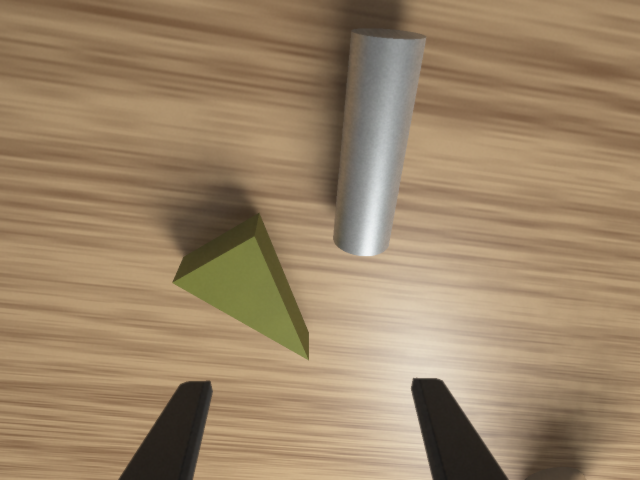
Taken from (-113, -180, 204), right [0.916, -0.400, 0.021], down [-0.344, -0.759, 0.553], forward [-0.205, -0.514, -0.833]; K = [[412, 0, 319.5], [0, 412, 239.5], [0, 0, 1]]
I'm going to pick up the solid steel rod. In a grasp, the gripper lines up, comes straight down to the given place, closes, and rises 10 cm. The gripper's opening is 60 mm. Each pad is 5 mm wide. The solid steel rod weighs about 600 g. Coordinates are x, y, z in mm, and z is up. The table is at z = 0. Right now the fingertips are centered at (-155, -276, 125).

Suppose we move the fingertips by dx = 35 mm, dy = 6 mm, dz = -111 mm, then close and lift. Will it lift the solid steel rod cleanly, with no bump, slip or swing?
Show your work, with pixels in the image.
Open fingertips: (310, 170) and (430, 170)
Their height above the table: 14 mm
Way in: clear.
The fingers overlap it by 17 mm from their tips.
Width at the pads: 30 mm
Once gripped, the pads press on it head-on.
Weight: about 600 g
Center of mass: (372, 151), 11 mm horizontally from the middle of where it's gripped
The pads can hold that.
Answer: Yes.

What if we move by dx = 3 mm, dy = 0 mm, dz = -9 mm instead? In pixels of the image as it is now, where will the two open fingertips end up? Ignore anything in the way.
(224, 358) and (413, 356)

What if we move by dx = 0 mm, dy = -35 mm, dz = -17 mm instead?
(270, 400) and (428, 397)

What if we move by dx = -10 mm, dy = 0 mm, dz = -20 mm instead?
(198, 343) and (372, 341)
